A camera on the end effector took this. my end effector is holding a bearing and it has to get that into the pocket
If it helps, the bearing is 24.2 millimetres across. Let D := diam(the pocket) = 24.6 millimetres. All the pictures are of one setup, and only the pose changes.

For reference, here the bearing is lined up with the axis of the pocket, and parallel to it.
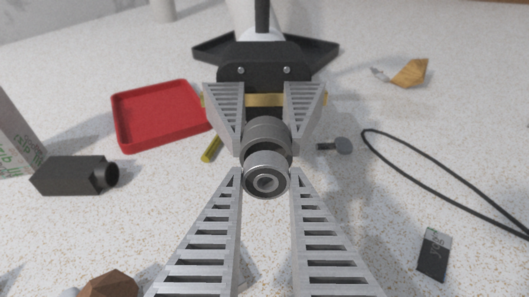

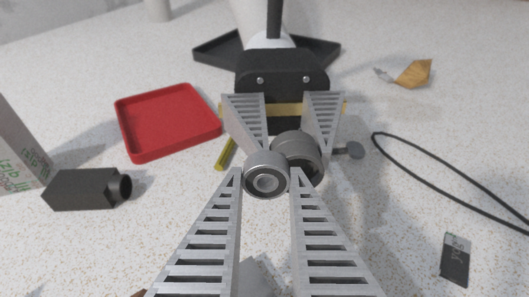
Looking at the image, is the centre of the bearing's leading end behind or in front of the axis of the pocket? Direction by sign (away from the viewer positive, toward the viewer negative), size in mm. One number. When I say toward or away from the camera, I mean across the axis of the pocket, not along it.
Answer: -8.8

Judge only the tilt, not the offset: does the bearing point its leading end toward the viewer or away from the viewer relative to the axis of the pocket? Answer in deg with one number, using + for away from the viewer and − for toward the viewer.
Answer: 1
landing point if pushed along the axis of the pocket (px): (265, 167)

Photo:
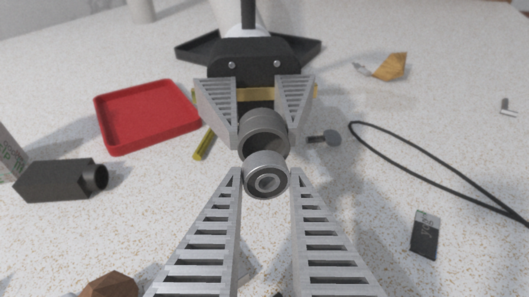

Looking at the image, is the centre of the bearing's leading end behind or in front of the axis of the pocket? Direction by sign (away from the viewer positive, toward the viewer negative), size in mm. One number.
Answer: 2.9
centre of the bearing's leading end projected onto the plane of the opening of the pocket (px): (262, 154)
